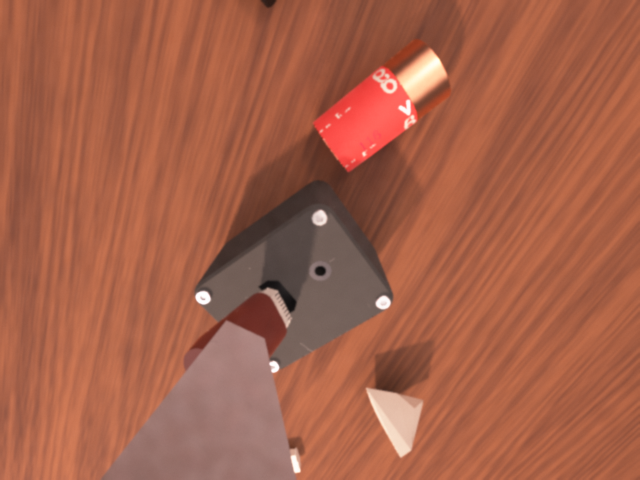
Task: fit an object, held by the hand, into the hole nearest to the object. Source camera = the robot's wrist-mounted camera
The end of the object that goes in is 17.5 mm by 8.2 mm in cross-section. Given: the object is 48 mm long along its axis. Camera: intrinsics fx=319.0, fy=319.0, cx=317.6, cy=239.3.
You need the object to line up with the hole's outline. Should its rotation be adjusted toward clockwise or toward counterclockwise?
It should be adjusted toward counterclockwise.
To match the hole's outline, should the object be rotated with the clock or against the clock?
against
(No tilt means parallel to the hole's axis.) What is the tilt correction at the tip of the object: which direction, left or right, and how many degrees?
Left, 16°
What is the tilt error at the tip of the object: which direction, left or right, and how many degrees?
Right, 16°
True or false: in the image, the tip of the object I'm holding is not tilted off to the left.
True
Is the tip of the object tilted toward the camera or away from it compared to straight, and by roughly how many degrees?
Away from the camera, 8°
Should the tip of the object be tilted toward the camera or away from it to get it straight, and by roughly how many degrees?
Toward the camera, 8°
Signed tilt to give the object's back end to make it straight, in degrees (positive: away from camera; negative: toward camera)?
+8°
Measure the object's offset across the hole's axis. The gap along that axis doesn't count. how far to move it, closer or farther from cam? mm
closer, 2.1 mm
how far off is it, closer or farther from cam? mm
farther, 2.1 mm
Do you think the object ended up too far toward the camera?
No
